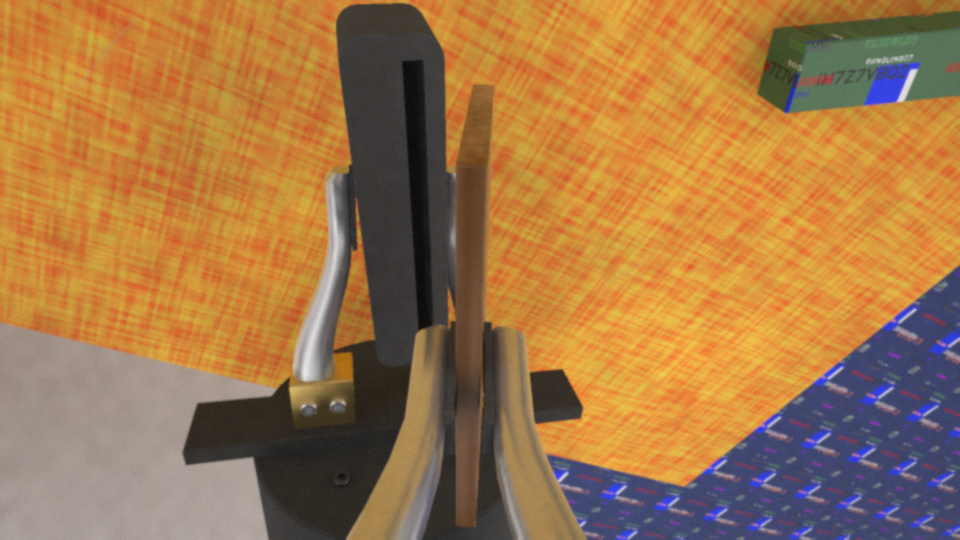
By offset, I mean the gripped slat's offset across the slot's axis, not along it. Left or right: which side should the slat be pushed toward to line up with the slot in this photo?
left
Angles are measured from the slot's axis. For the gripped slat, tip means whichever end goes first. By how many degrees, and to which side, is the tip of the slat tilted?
14° to the right
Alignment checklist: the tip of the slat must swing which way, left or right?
left
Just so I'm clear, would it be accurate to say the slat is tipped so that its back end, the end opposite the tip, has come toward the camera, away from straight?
Yes
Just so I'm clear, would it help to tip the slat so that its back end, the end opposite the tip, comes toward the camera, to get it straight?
No
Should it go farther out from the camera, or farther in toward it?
Farther in toward the camera, 2.6 mm.
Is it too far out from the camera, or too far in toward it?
Too far out from the camera, 2.6 mm.
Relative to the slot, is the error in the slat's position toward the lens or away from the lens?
Away from the lens
